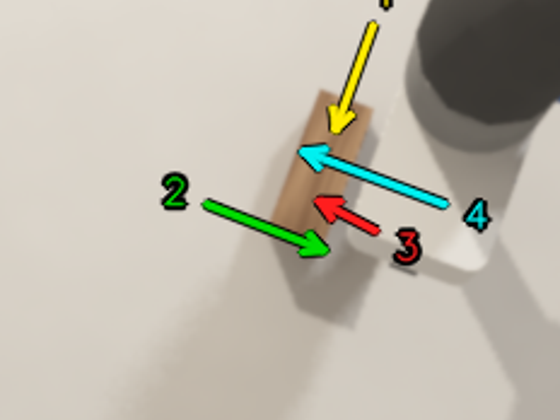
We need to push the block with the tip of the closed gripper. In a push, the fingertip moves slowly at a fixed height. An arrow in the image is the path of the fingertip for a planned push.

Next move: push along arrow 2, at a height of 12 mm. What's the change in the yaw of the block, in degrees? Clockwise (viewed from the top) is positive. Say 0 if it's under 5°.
-42
